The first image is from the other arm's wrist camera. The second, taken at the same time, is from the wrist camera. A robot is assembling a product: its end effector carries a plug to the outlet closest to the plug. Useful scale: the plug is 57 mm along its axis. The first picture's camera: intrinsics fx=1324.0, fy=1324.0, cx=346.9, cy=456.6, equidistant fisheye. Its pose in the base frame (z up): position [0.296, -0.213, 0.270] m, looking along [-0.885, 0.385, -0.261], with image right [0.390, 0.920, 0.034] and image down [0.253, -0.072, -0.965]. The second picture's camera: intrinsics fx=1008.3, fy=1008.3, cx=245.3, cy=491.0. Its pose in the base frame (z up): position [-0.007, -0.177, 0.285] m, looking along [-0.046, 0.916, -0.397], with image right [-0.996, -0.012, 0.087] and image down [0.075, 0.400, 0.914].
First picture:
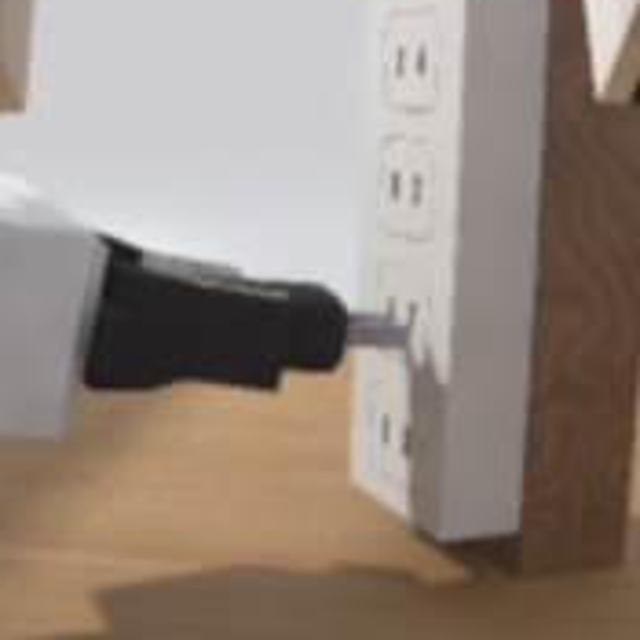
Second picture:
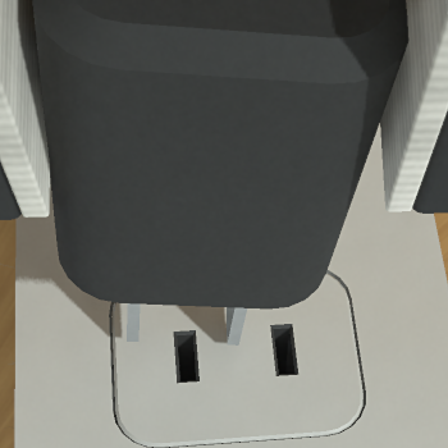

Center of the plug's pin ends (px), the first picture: x=402, y=331
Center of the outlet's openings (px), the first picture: x=400, y=313
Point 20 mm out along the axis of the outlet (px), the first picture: x=330, y=316
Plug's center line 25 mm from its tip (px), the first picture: x=309, y=326
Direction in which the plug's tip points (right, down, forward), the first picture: [0.95, 0.02, 0.31]
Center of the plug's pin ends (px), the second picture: x=182, y=322
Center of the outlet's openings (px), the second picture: x=235, y=352
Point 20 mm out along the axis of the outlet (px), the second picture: x=235, y=258
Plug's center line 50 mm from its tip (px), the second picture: x=219, y=21
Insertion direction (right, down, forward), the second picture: [-0.01, 0.40, 0.92]
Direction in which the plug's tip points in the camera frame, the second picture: [-0.12, 0.34, 0.93]
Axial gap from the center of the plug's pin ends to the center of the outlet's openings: 2.4 mm
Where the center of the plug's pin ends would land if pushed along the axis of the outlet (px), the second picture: x=183, y=333
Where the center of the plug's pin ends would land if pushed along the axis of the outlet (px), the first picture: x=411, y=331
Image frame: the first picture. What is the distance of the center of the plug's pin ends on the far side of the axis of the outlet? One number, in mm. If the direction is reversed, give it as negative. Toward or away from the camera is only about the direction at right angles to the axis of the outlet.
-5.8
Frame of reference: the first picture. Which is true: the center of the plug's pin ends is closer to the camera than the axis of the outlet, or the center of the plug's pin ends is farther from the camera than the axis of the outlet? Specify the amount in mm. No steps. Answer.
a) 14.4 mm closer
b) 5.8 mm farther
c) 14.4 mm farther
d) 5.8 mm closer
d
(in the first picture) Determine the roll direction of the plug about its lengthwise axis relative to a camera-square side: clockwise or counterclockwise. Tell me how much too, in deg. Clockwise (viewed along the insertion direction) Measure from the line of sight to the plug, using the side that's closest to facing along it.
Hard to tell from this view: probably between 28° clockwise and 3° counterclockwise. A closer look or another angle would help.
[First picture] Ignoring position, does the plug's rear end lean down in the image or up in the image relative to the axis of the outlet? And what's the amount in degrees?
Up, 5°
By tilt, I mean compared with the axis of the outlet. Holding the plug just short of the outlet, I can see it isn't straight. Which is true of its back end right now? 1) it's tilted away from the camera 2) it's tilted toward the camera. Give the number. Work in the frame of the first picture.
1
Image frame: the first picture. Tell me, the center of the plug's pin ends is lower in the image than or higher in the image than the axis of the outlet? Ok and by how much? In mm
Lower, 4.6 mm
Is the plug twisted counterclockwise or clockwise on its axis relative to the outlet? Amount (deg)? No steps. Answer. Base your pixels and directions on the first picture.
Clockwise, 3°
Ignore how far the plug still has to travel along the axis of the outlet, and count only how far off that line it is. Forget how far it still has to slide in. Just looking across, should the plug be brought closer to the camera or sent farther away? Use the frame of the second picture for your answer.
closer
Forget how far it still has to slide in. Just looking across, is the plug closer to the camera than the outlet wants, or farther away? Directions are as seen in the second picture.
farther away
